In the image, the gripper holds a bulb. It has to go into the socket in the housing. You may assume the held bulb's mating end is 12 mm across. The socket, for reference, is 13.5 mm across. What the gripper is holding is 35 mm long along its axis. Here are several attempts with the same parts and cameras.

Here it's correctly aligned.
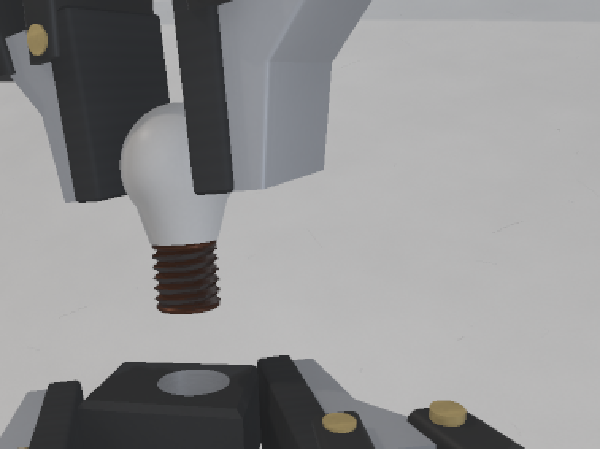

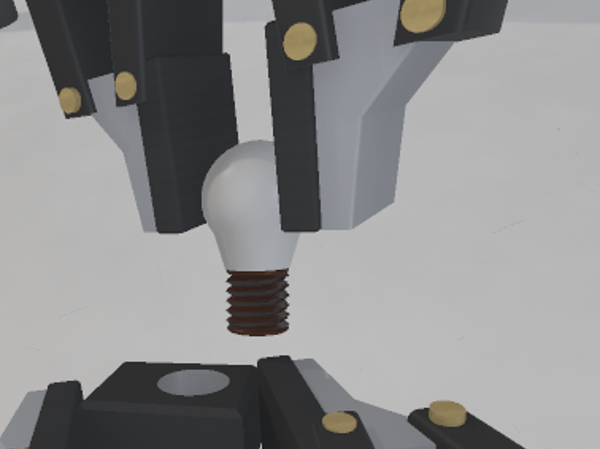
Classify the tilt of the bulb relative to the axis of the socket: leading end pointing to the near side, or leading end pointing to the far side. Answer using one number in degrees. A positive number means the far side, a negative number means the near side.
-3
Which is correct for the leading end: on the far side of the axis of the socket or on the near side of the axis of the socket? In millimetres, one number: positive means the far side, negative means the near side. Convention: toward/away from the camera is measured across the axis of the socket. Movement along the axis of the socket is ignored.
6.5
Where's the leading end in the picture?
[257, 329]
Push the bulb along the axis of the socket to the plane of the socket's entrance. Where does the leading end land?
[259, 367]

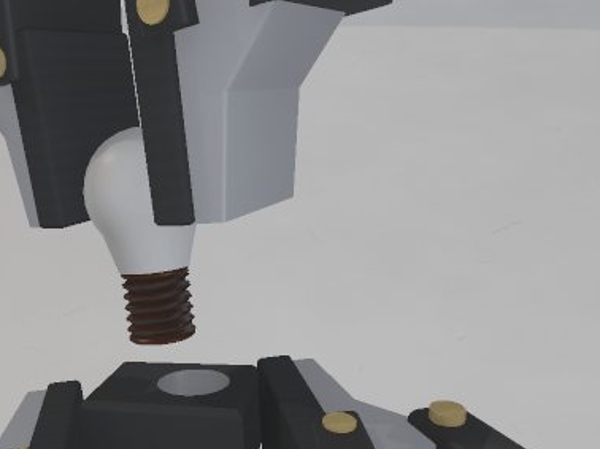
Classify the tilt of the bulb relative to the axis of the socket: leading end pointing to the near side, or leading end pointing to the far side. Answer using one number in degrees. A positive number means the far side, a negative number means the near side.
-2
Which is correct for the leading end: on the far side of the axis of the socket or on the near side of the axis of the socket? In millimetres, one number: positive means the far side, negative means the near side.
-5.5
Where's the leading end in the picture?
[162, 336]
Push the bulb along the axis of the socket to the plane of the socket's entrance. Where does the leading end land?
[167, 394]

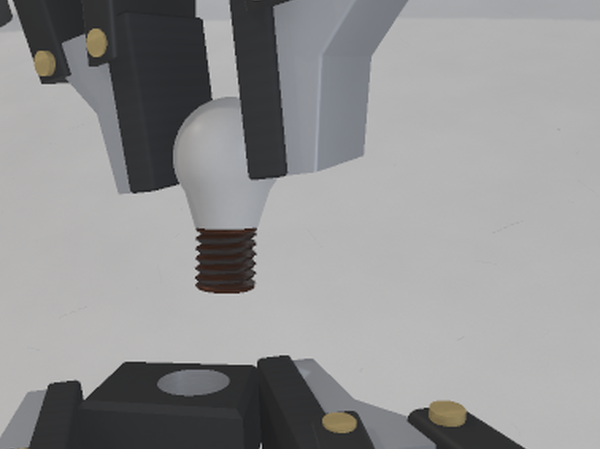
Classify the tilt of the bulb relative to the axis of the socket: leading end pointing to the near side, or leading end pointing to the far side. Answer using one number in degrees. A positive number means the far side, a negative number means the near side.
1
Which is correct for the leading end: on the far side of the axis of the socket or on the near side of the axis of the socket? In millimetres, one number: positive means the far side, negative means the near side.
9.6
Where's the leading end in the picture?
[224, 287]
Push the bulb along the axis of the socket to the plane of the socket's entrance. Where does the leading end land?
[228, 363]

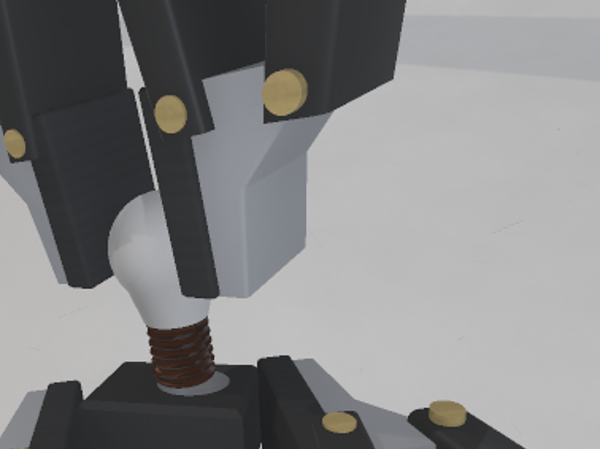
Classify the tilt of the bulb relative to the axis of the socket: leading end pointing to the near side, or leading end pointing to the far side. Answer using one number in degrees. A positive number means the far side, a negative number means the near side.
6
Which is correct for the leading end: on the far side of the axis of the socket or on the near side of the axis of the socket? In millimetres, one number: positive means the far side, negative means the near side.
1.7
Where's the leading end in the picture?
[185, 374]
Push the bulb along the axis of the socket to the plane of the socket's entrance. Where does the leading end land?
[185, 378]

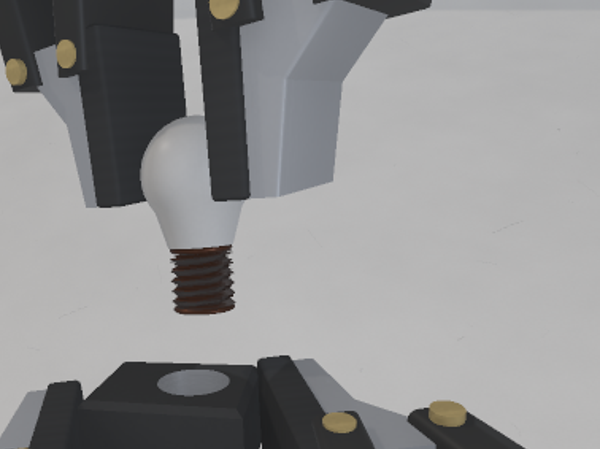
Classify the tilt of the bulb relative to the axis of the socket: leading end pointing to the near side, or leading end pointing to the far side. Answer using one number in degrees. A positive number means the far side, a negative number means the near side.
-3
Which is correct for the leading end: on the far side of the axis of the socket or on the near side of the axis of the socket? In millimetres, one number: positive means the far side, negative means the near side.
4.1
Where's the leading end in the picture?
[204, 309]
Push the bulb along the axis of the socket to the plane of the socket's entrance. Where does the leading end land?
[208, 373]

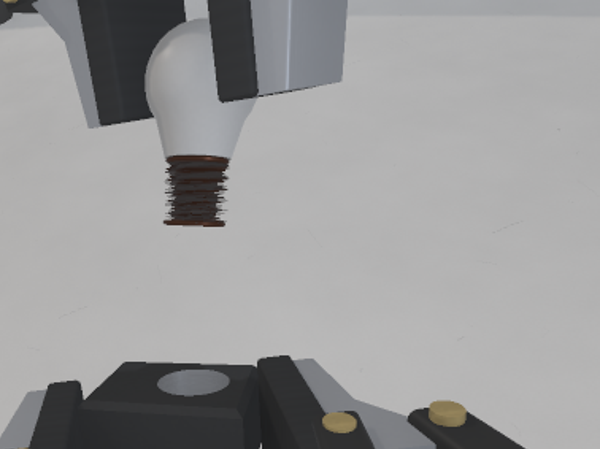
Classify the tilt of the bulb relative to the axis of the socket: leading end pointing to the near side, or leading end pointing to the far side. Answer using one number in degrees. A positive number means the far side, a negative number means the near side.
-4
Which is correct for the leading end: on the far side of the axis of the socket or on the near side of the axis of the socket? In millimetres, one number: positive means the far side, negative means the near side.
5.5
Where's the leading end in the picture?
[193, 225]
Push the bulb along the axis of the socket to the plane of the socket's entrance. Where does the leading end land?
[202, 371]

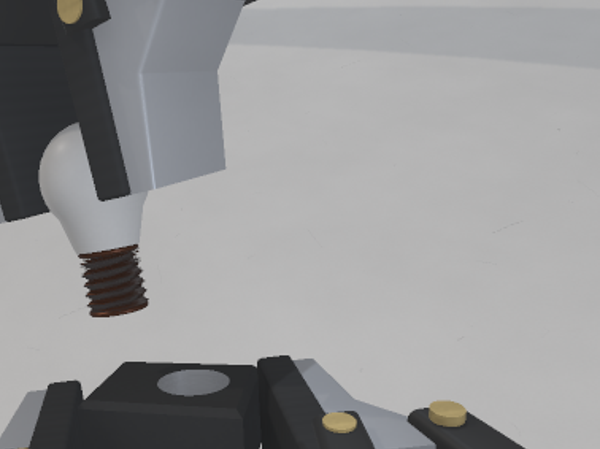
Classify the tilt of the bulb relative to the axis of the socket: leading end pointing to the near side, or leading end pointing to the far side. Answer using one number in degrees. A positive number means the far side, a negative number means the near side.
-3
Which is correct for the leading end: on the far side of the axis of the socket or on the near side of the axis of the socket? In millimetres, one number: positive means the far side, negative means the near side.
4.7
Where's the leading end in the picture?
[119, 310]
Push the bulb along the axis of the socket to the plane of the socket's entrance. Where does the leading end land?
[126, 378]
